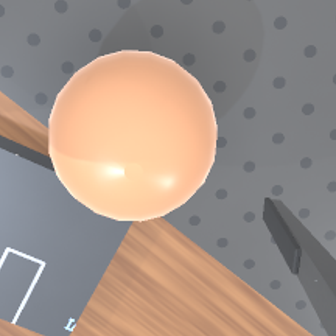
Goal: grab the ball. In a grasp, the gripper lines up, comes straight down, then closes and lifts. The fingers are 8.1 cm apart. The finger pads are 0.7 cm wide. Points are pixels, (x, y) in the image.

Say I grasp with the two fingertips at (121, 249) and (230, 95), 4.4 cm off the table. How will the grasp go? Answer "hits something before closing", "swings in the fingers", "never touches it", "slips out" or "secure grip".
slips out
